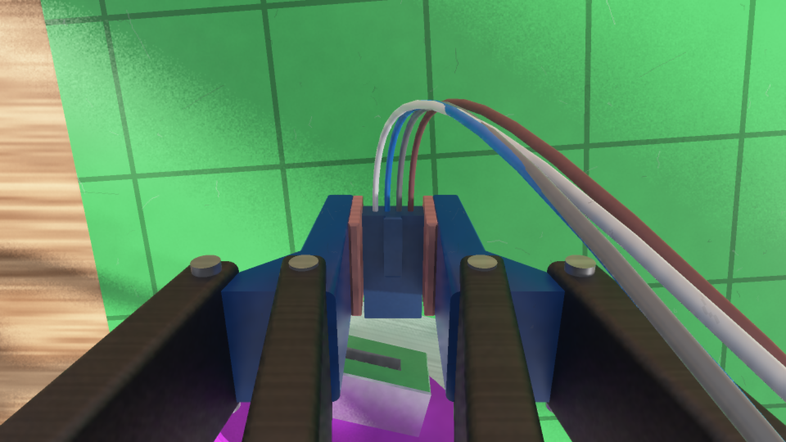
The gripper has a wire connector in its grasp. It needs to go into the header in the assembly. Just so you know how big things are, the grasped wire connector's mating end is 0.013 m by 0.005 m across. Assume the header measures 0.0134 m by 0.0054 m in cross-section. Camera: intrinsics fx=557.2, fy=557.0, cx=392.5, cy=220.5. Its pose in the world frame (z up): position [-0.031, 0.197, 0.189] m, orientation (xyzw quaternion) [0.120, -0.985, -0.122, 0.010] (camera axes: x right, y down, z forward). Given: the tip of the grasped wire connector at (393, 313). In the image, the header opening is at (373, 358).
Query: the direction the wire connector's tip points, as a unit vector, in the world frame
[-0.23, 0.96, -0.16]

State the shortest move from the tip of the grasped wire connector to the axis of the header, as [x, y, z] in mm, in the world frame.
[1.9, 0.0, 1.1]

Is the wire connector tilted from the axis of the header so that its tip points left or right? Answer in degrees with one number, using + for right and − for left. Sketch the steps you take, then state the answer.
Tip at (393, 313)
20 mm back along its center line: (393, 234)
If it were straight, that would be at (414, 231)
The difference has a component of 20.1 px left
At about 4.56 px/mm, that's 20.1 / 4.56 = 4.4 mm
Its back end leans asin(4.4 / 20) = 13° that way, so its tip points right
Answer: 13

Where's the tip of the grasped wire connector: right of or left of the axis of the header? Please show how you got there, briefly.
Tip at (393, 313), header at (373, 358)
Gap along the axis ≈ 11.8 mm
Pushed straight in, it lands at (381, 358)
Its miss has a component of 7.5 px right
Scale that way ≈ 4.26 px/mm
Offset = 7.5 / 4.26 = 1.8 mm
Answer: right

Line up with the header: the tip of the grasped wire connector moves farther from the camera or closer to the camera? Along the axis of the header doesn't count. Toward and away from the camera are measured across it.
closer

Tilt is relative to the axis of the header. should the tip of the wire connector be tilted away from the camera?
no

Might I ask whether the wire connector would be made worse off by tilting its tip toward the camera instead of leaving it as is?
No

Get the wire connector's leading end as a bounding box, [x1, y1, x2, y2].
[364, 307, 421, 319]

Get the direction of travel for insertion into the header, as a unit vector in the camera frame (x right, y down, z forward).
[-0.24, 0.94, 0.24]

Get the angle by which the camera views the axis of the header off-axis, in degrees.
62

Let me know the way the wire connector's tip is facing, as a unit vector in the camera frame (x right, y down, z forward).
[0.00, 0.92, 0.40]
